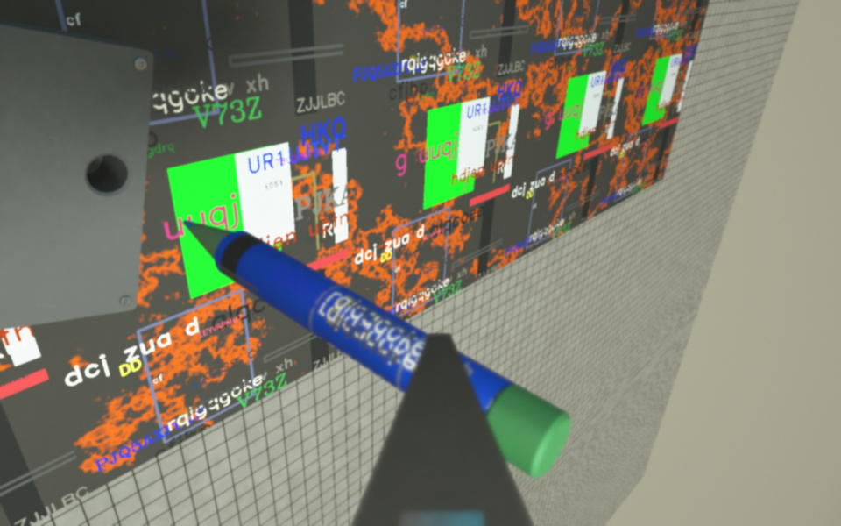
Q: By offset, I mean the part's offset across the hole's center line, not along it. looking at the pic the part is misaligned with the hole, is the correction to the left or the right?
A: to the left

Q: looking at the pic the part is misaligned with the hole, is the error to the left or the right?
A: to the right

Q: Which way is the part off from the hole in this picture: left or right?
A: right

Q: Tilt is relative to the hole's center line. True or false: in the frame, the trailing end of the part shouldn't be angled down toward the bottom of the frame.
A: True

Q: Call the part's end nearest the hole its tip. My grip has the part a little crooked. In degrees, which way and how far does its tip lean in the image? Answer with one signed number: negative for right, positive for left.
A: 3.5°

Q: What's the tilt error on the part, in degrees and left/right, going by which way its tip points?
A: 3.5° left

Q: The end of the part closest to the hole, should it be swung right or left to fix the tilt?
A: It should be swung right.

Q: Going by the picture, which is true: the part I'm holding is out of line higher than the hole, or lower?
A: higher

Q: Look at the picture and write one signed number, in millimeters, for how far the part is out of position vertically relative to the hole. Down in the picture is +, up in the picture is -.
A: -1 mm
